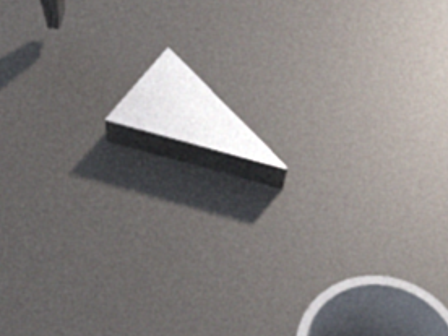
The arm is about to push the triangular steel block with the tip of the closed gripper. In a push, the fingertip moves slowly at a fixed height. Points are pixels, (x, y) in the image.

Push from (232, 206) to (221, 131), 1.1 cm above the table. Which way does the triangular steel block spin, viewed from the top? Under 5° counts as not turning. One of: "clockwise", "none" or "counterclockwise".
counterclockwise
